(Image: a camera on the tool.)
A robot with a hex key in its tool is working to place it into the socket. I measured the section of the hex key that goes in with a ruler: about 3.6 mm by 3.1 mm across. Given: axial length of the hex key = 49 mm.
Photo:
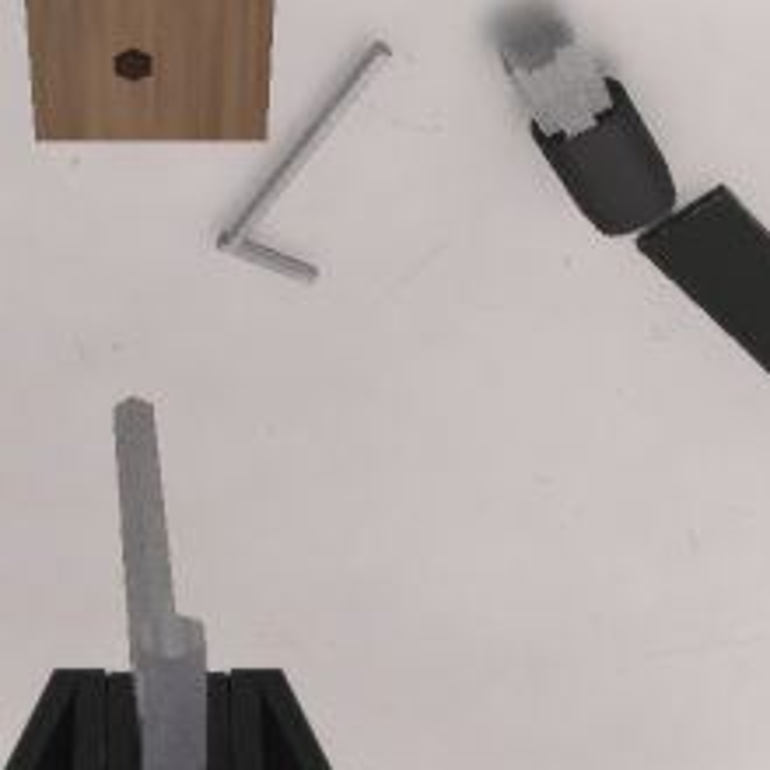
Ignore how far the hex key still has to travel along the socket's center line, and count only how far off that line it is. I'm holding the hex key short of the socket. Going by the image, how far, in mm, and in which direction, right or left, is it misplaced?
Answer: 1 mm, right
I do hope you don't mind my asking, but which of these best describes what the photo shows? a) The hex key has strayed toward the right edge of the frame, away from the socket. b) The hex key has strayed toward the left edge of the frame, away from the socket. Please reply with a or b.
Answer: a
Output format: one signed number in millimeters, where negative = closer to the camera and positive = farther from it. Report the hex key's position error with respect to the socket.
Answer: 10
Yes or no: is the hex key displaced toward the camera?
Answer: No
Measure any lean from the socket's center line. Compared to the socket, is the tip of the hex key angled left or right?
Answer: Left.
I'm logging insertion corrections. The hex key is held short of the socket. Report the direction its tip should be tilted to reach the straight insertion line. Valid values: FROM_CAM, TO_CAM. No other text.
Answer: TO_CAM
